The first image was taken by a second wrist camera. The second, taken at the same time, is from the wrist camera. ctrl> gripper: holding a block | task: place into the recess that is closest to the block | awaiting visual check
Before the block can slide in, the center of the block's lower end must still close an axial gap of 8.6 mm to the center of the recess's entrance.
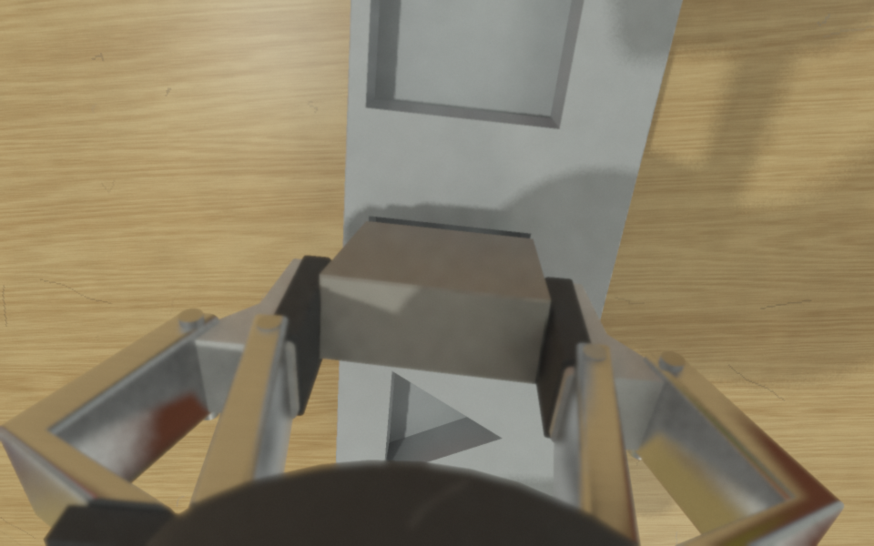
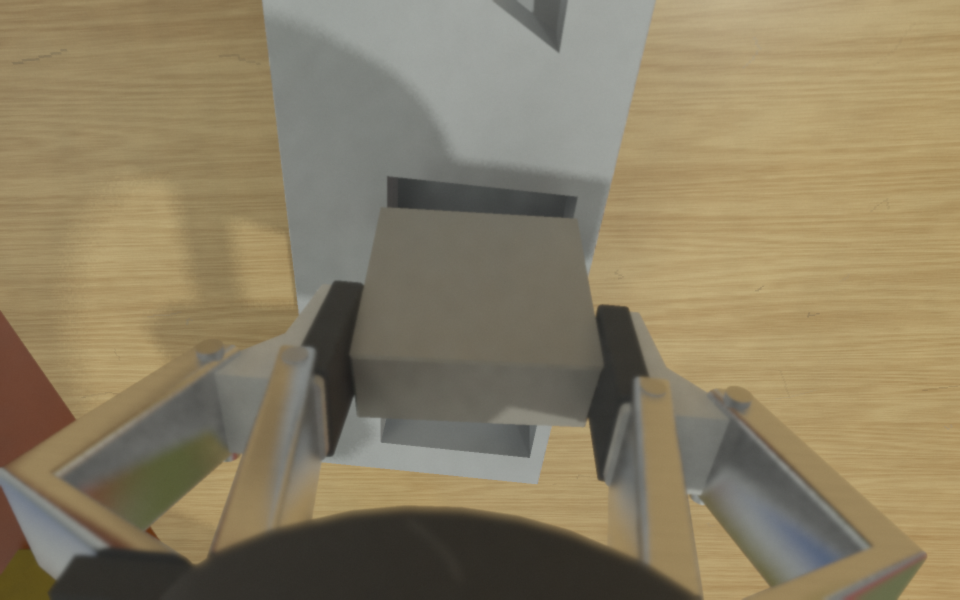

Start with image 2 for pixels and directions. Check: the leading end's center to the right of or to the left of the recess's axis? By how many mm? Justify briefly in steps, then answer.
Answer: Leading end at [477, 243], recess at [479, 221]
Gap along the axis ≈ 8.6 mm
Pushed straight in, it lands at [479, 226]
Its miss has a component of 0.6 px to the right
Scale that way ≈ 3.61 px/mm
Offset = 0.6 / 3.61 = 0.2 mm
Final answer: 0.2 mm right
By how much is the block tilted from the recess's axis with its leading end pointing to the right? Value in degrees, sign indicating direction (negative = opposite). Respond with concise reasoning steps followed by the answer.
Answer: Leading end at [477, 243]
50 mm back along its center line: [474, 392]
If it were straight, that would be at [462, 375]
The difference has a component of 14.2 px to the right
At about 4.88 px/mm, that's 14.2 / 4.88 = 2.9 mm
Its tail end leans asin(2.9 / 50) = 3° that way, so its leading end points to the left
Final answer: -3
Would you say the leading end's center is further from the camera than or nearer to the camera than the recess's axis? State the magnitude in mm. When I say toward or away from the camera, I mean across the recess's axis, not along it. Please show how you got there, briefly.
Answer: Image 2: leading end at [477, 243], recess at [479, 221]
Image 1: leading end at [445, 261], recess at [446, 255]
Let g be the gap along the axis, d the offset away from image 2's camera, and s the offset to the right in image 2
s ≈ 0.2 mm
In image 2 it looks 5.9 mm out along the axis: 0.51 g + 0.86 d = 5.9
In image 1 it looks 1.8 mm out along the axis: 0.39 g - 0.92 d - 0.06 s = 1.8
Solving: g = 8.7 mm, d = 1.7 mm
Final answer: 1.7 mm further
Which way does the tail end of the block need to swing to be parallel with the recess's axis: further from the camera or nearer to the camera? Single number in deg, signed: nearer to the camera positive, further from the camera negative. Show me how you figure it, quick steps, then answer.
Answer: If it were straight, the block would be seen about 33° from end-on
It's seen about 38° from end-on
Its tail end leans 38 - 33 = 5° further from the camera, so its leading end points nearer to the camera
Final answer: +5
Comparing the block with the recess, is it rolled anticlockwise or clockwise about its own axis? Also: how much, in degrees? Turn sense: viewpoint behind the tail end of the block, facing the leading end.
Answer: 1° anticlockwise
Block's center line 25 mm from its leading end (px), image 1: [439, 290]
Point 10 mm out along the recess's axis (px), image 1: [445, 268]
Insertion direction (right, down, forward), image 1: [0.04, -0.42, 0.91]
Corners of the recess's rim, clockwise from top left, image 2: [386, 176], [577, 196], [564, 262], [387, 243]
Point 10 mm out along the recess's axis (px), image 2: [476, 240]
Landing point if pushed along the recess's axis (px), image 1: [446, 251]
